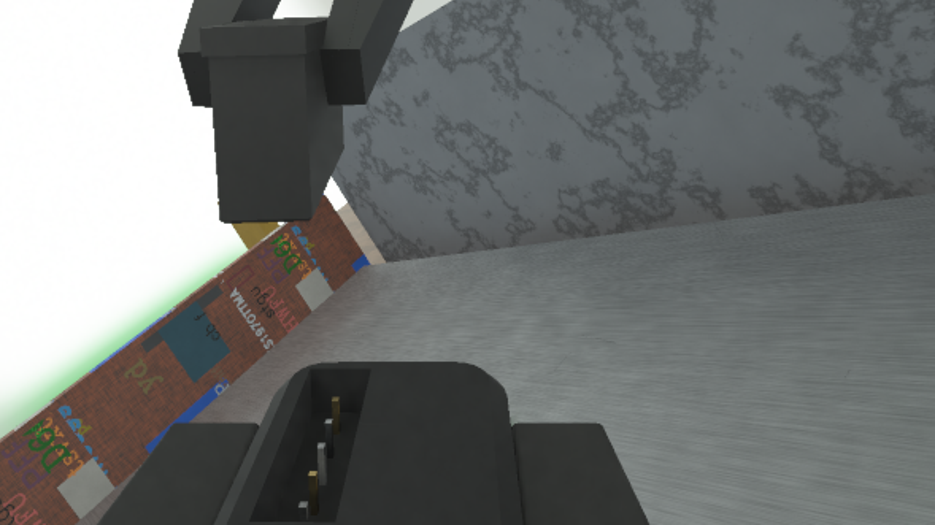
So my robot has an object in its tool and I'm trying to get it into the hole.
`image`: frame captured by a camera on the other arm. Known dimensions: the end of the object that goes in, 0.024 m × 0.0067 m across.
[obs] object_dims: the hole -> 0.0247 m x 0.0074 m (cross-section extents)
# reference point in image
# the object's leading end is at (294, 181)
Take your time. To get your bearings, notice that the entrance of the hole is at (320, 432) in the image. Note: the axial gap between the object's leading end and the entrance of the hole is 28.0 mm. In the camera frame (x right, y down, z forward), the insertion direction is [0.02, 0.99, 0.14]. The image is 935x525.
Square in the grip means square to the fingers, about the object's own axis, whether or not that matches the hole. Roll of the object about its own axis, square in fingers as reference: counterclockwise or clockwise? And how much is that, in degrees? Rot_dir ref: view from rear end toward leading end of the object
Counterclockwise, 3.8°
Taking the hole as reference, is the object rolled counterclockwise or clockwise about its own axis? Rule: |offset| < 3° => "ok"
Counterclockwise
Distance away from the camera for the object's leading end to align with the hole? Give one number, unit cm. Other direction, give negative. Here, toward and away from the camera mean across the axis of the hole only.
0.5
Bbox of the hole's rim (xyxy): [248, 368, 371, 522]
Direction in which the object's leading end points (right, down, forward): [0.02, 0.99, 0.14]
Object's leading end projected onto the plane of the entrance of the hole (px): (308, 466)
